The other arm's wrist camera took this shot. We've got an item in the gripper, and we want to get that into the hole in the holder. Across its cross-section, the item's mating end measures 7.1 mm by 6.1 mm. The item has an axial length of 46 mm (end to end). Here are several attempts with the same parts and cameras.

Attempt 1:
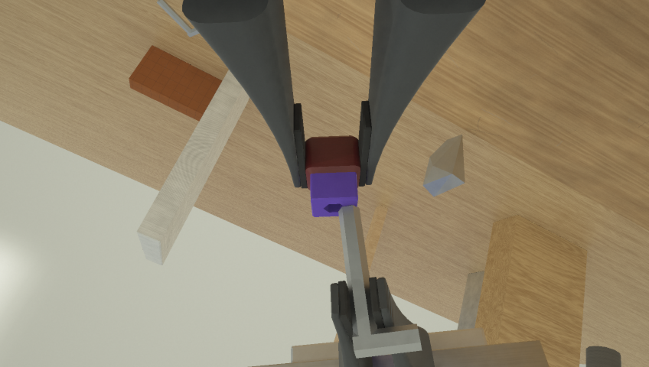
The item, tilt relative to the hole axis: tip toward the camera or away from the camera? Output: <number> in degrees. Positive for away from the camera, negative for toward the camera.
-1
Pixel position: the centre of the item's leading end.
(348, 208)
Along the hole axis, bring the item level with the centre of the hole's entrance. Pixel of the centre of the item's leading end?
(348, 207)

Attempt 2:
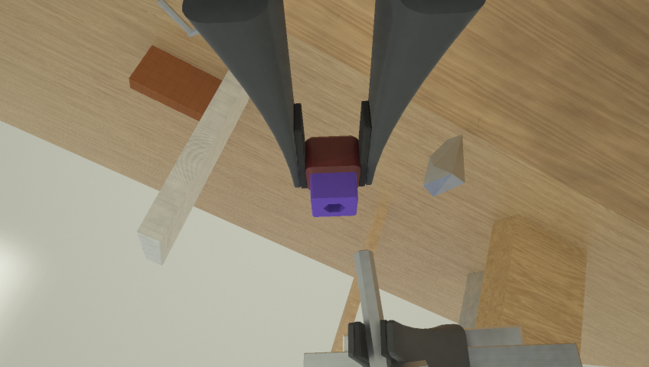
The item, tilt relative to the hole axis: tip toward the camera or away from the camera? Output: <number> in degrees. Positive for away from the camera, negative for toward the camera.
-4
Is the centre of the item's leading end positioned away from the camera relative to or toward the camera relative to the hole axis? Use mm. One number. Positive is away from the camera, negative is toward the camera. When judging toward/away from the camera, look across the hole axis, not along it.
22.2
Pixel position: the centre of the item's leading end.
(363, 251)
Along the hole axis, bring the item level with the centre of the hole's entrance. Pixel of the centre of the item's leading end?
(361, 231)

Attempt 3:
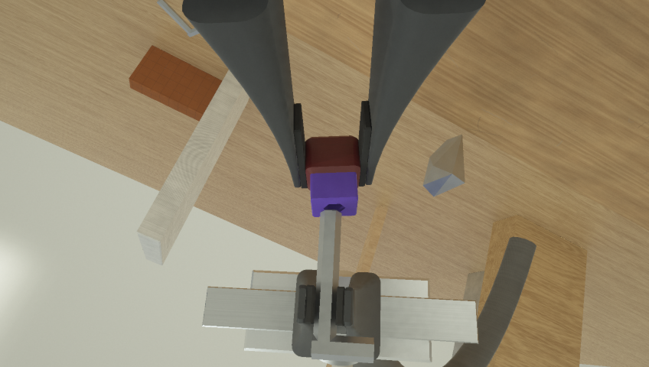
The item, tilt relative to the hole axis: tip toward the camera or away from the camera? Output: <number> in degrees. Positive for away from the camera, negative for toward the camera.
-9
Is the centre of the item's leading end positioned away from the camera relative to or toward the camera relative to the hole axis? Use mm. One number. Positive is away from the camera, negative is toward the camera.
1.0
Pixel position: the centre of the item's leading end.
(331, 211)
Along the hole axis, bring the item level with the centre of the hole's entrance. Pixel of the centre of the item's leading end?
(331, 209)

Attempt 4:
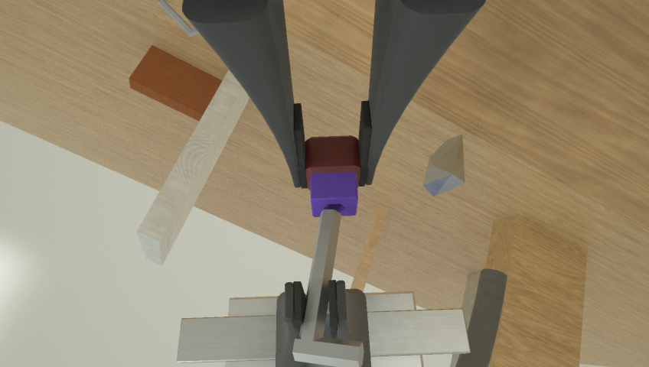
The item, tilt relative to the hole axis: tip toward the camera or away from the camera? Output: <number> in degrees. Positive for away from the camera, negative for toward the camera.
1
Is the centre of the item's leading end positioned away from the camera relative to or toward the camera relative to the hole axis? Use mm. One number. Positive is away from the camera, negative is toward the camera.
-1.4
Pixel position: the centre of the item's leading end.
(331, 212)
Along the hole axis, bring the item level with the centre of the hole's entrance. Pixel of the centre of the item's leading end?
(330, 206)

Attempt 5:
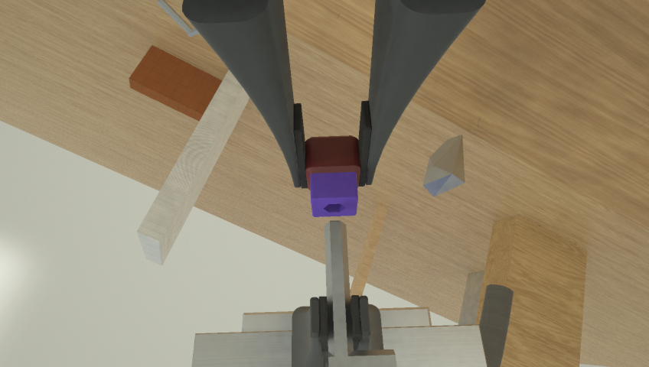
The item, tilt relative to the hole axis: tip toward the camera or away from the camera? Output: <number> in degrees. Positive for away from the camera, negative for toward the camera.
0
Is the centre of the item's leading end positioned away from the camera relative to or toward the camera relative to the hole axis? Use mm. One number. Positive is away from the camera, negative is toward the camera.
0.0
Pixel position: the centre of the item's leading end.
(335, 223)
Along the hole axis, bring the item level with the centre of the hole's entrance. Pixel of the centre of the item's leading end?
(334, 208)

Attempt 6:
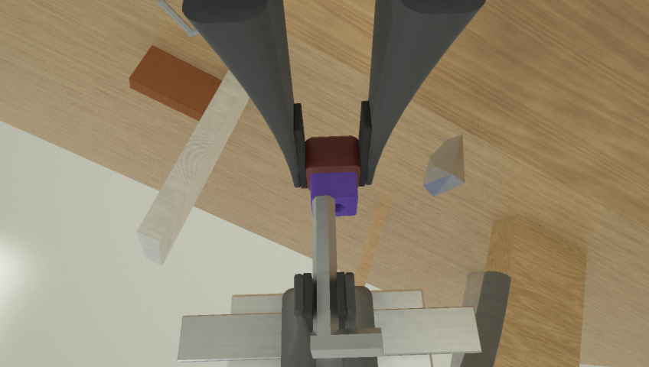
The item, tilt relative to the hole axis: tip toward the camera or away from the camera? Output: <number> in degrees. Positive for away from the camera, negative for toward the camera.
-2
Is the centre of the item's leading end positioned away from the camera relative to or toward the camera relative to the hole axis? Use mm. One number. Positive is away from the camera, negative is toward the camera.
-9.7
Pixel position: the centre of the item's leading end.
(323, 198)
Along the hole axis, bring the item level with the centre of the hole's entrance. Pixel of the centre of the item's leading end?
(323, 195)
